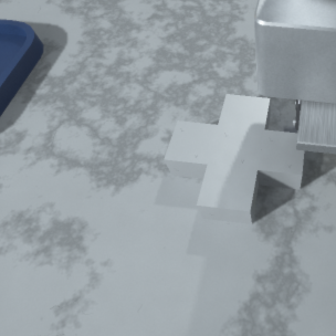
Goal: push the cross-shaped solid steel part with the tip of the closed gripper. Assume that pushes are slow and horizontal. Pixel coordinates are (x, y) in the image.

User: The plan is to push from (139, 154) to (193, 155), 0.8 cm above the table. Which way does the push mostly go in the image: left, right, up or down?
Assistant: right

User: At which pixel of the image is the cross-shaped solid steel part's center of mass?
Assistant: (238, 154)

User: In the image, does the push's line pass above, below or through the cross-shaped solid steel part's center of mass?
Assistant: Through it

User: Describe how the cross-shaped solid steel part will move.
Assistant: It slides along with almost no turn.
